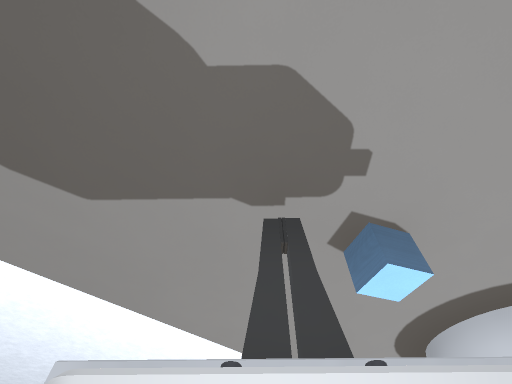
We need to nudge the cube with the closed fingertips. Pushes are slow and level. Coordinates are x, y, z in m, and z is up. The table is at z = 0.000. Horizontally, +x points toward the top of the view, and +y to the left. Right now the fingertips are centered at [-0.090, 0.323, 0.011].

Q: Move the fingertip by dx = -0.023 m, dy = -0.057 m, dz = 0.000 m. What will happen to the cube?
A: It slides, and turns clockwise by about 45° (seen from above).
